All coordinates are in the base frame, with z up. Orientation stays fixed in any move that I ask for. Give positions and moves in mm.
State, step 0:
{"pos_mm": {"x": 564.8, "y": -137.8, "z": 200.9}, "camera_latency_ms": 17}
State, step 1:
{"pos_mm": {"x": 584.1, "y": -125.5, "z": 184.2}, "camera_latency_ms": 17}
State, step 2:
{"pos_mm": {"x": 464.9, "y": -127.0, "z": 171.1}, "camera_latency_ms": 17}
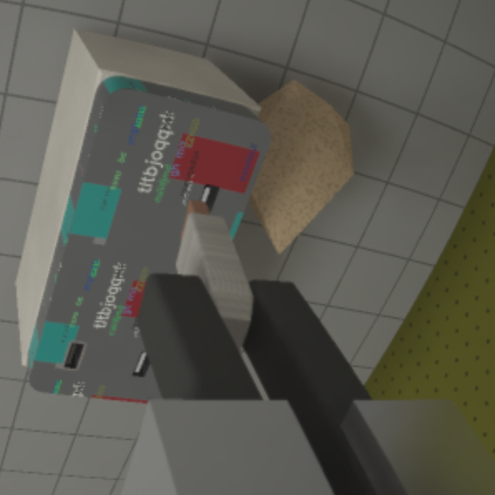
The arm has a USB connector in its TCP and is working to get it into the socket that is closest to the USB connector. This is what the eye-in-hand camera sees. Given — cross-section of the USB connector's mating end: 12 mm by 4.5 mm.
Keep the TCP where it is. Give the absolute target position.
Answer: {"x": 464.9, "y": -127.0, "z": 171.1}
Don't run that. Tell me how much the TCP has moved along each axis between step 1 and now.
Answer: {"x": -119.2, "y": -1.5, "z": -13.1}
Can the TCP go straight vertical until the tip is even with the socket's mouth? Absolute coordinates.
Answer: {"x": 464.9, "y": -127.0, "z": 138.6}
